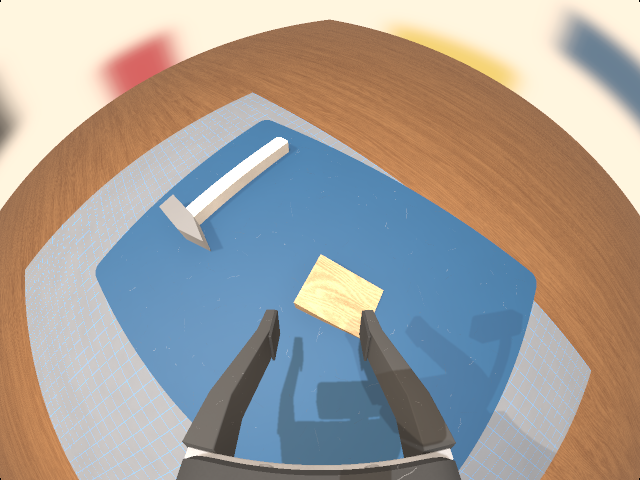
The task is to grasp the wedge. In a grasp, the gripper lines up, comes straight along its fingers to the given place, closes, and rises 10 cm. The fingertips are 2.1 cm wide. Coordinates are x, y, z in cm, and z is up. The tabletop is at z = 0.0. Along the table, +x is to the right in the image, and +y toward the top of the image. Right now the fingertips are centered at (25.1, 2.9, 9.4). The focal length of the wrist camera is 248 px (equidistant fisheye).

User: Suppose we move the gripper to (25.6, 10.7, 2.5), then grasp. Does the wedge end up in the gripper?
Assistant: No
